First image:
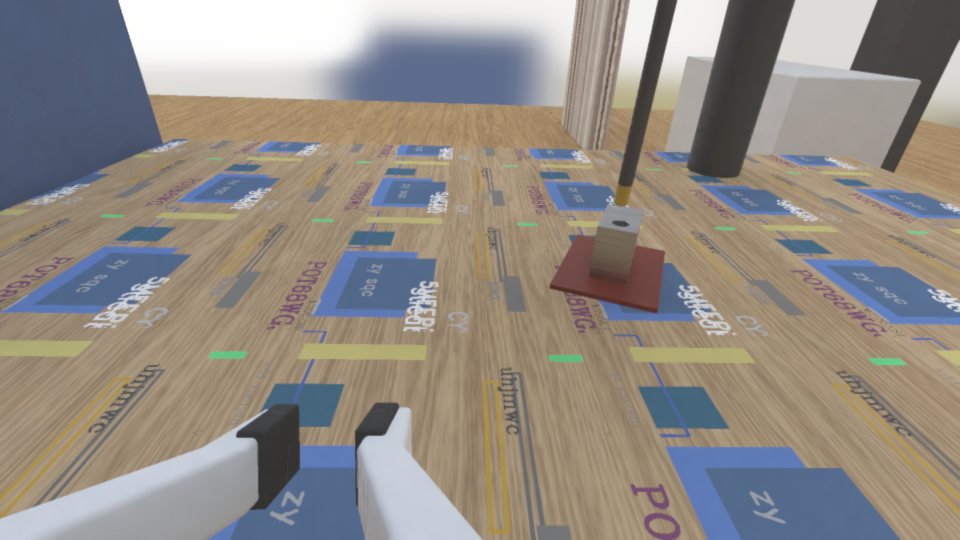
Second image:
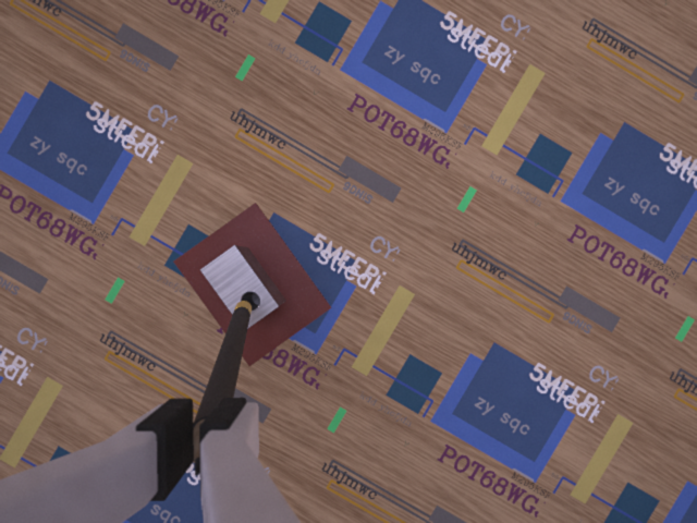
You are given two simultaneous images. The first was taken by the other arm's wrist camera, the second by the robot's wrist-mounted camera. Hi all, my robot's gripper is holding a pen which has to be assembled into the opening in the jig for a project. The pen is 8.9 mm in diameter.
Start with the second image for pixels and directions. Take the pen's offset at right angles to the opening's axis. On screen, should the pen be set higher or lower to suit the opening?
higher

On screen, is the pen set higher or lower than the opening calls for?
lower

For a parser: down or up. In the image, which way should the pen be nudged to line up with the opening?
up

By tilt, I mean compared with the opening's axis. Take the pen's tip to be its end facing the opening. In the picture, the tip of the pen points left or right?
left

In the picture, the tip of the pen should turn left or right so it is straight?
right

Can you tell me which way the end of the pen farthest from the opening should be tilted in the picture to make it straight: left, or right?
Left

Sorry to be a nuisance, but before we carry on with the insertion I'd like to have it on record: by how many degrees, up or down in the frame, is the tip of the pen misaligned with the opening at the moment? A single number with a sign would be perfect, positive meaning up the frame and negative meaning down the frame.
+8°

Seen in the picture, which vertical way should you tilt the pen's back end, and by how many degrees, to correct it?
Up, 8°

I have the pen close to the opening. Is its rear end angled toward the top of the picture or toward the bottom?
Bottom
